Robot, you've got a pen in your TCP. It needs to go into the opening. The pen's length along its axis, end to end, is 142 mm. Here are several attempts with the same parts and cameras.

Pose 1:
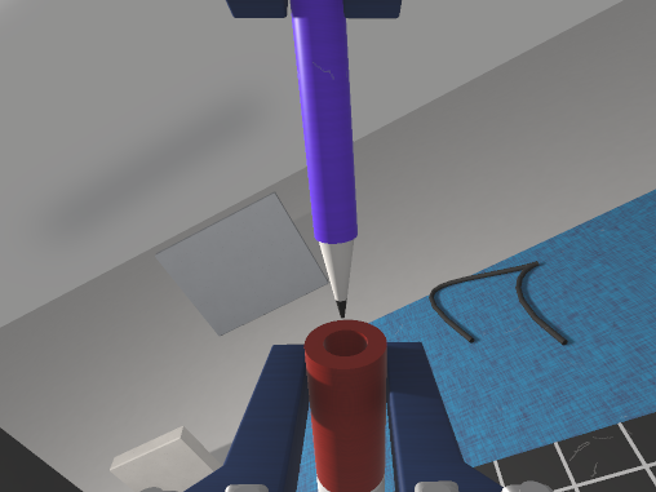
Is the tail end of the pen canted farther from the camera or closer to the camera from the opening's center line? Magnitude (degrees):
farther, 1 degree
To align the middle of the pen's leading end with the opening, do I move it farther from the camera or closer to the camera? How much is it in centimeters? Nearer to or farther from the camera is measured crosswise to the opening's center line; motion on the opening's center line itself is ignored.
closer, 0.80 cm
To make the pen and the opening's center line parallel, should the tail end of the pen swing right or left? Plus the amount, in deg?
right, 2 degrees
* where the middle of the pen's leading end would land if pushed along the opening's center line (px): (342, 323)
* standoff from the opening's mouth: 0.20 cm

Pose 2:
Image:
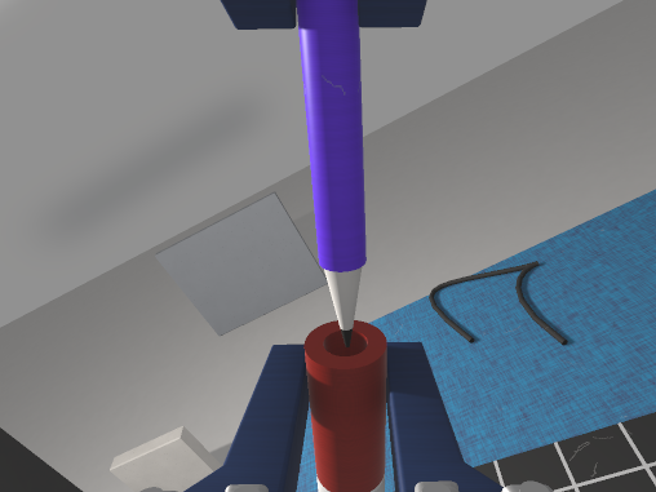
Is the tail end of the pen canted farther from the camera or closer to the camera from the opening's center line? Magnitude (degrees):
0 degrees
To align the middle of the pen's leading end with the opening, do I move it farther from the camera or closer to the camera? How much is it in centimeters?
farther, 0.31 cm
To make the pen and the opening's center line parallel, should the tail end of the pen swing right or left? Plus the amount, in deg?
right, 1 degree
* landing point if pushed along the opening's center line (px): (347, 350)
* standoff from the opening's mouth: 0.13 cm

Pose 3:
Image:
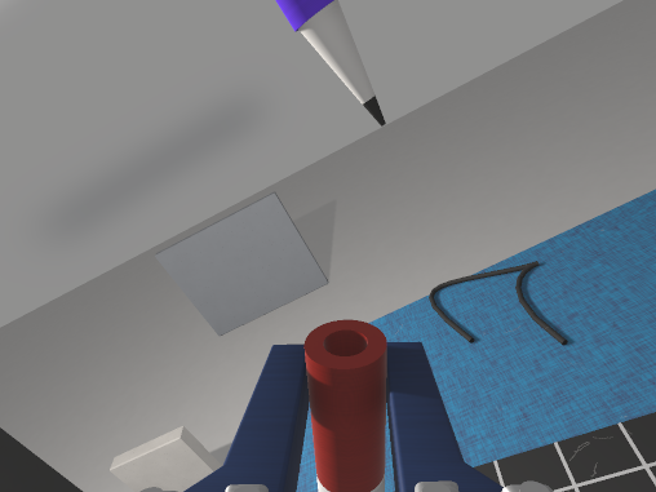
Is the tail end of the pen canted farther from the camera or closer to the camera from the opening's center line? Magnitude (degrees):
farther, 2 degrees
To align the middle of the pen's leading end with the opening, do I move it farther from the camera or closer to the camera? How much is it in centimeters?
closer, 0.54 cm
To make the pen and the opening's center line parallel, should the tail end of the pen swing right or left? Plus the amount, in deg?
right, 32 degrees
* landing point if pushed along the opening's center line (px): (382, 329)
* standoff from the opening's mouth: 4.83 cm

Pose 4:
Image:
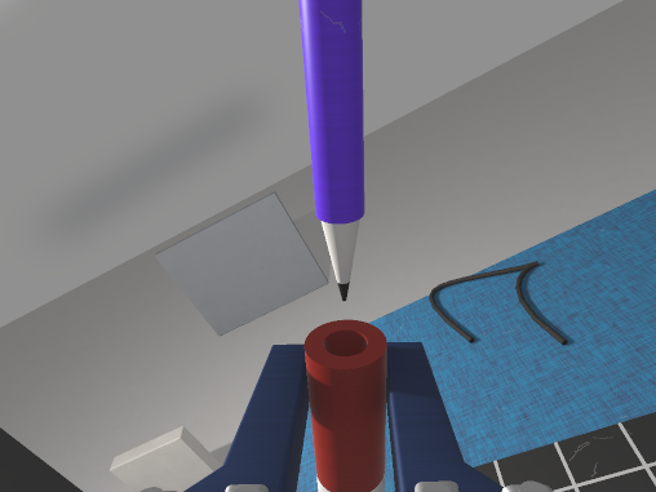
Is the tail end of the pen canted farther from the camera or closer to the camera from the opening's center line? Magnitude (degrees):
closer, 6 degrees
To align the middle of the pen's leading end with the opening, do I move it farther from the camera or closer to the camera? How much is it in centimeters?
closer, 0.17 cm
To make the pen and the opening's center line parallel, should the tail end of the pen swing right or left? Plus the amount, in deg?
0 degrees
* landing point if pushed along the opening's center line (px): (345, 338)
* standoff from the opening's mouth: 1.09 cm

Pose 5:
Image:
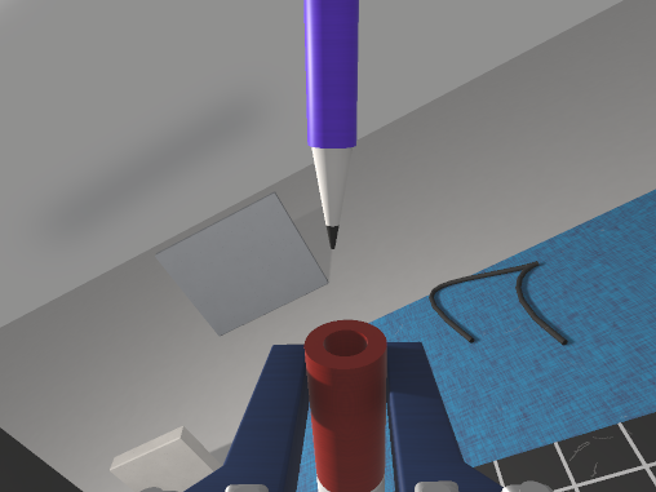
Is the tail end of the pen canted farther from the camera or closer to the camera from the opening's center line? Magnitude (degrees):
farther, 5 degrees
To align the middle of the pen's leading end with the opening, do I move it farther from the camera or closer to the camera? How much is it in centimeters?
closer, 0.48 cm
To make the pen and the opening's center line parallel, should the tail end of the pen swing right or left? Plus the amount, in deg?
left, 2 degrees
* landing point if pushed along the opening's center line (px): (337, 331)
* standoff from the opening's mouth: 2.25 cm

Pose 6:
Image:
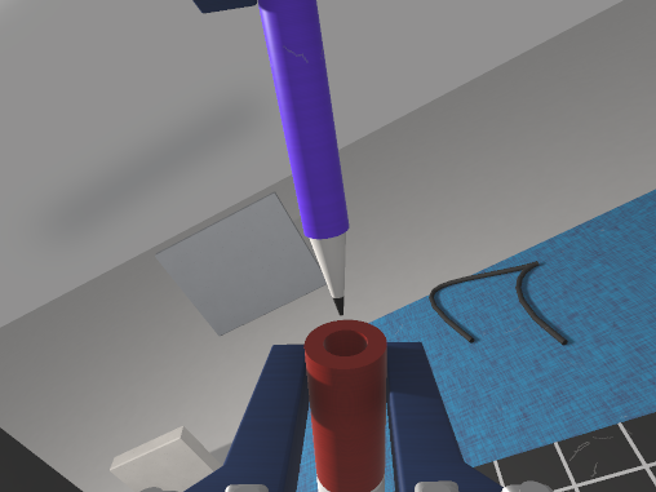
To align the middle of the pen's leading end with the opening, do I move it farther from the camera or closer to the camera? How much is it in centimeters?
closer, 0.38 cm
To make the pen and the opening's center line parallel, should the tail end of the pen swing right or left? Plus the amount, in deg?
right, 6 degrees
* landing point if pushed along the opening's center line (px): (342, 333)
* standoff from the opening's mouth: 0.55 cm
